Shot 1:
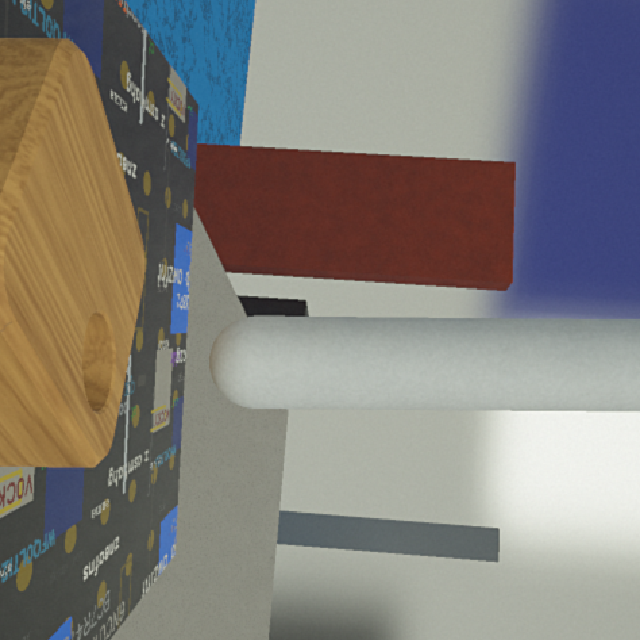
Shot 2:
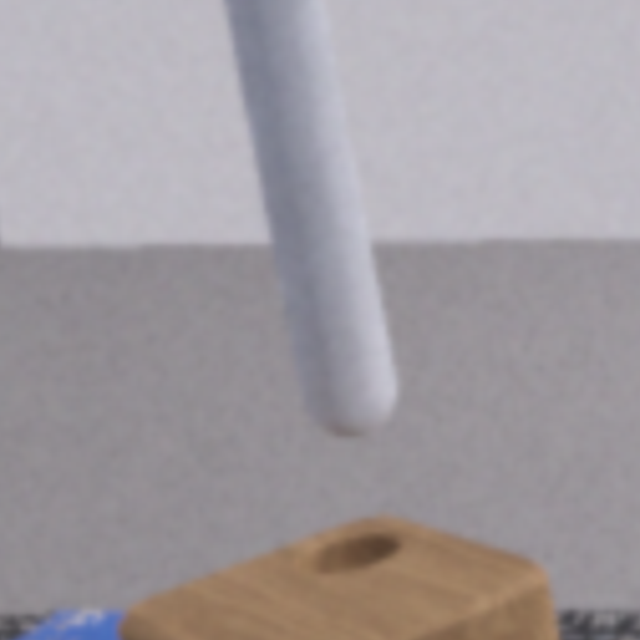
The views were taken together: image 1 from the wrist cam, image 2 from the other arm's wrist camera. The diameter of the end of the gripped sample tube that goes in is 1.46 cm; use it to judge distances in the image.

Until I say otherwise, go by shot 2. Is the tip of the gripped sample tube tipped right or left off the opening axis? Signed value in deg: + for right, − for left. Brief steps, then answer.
Tip at [357, 434]
50 mm back along its center line: [296, 118]
If it were straight, that would be at [296, 118]
The difference has a component of 0.0 px left
At about 6.67 px/mm, that's 0.0 / 6.67 = 0.0 mm
Its rear end leans asin(0.0 / 50) = 0° that way
=> 0
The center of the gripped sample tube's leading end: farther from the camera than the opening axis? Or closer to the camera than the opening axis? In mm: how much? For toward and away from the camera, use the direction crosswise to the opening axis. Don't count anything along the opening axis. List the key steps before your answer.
Shot 2: tip at [357, 434], opening at [349, 552]
Shot 1: tip at [210, 361], opening at [100, 361]
Let g be the gap along the axis, d the offset away from shot 2's camera, and s the offset to the right in shot 2
s ≈ 4.7 mm
In shot 2 it looks 17.3 mm out along the axis: 0.95 g + 0.31 d = 17.3
In shot 1 it looks -0.1 mm across the axis (down is positive): 0.88 d + 0.47 s = -0.1
Solving: g = 19.1 mm, d = -2.6 mm
=> closer, 2.6 mm
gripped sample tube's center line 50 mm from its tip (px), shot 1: [526, 364]
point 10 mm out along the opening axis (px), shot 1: [161, 362]
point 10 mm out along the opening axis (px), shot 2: [337, 492]
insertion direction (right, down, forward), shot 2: [0.17, 0.97, 0.16]
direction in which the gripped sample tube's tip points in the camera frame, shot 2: [0.17, 0.97, 0.16]
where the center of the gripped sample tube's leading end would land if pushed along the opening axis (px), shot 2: [379, 551]
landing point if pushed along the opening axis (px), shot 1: [89, 360]
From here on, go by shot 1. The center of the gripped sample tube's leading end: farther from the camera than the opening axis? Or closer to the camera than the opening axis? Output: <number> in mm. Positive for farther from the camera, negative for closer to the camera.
-5.4
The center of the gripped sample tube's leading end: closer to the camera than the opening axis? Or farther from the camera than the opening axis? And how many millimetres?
closer, 5.4 mm
